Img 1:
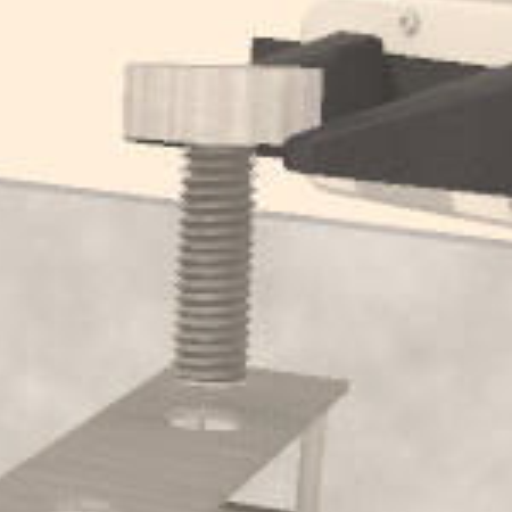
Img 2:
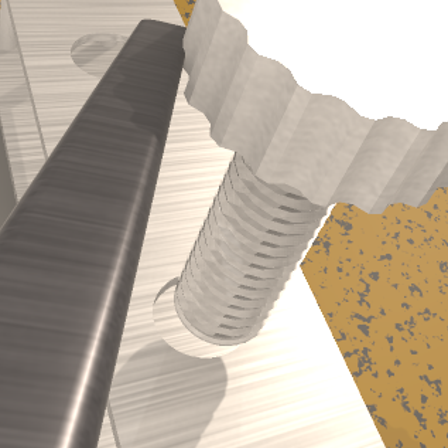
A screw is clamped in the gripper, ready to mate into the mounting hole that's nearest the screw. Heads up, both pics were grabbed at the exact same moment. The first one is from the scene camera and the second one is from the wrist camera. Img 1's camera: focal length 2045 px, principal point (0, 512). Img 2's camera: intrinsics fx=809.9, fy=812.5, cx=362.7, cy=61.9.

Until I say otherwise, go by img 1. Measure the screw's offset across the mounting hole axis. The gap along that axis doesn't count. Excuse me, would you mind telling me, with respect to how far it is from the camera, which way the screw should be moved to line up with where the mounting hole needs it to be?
Nearer the camera
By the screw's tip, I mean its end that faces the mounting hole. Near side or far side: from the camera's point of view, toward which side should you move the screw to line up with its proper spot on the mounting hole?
Near side
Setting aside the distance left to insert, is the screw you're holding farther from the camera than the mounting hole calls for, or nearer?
Farther
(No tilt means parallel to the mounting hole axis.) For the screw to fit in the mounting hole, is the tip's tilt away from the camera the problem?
No
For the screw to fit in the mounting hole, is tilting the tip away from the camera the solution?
Yes
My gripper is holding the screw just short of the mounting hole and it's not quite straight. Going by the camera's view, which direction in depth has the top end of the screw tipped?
Away from the camera
